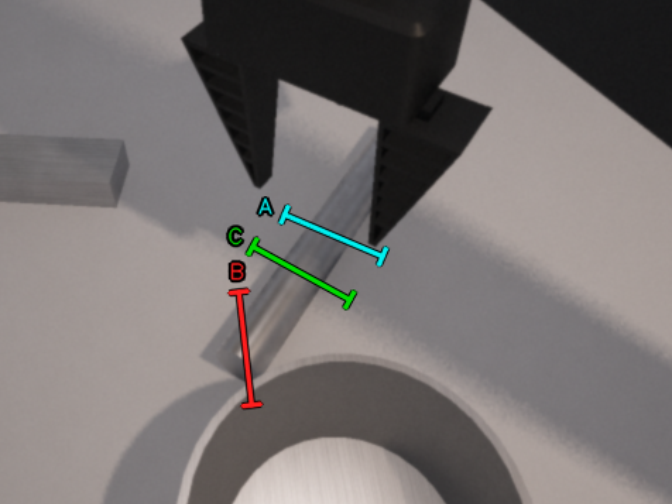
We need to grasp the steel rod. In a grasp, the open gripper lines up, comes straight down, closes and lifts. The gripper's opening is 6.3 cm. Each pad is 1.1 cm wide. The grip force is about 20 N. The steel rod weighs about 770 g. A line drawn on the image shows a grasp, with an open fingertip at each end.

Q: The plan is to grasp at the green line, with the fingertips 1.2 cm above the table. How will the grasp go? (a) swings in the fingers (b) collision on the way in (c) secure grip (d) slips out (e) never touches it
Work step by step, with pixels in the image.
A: Open fingertips: [252, 246] and [349, 299]
Way in: clear.
The fingers overlap it by 1.3 cm from their tips.
Width at the pads: 2.5 cm
Once gripped, the pads press on it head-on.
Weight: about 770 g
Center of mass: [331, 230], 3.4 cm horizontally from the middle of where it's gripped
That's more twist than the pads can resist.
Answer: a
